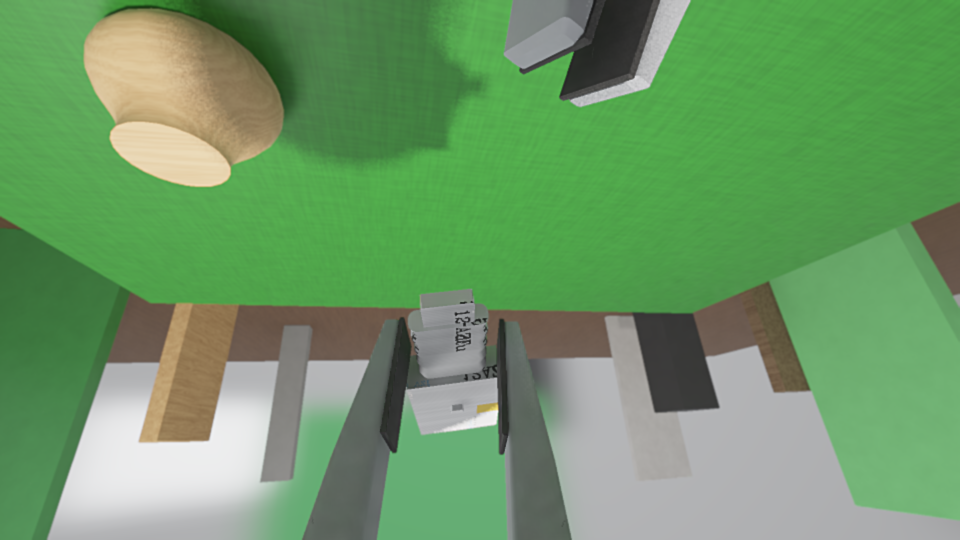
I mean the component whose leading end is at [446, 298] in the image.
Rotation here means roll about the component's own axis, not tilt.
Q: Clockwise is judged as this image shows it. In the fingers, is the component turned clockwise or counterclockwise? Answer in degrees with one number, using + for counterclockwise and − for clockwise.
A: 9
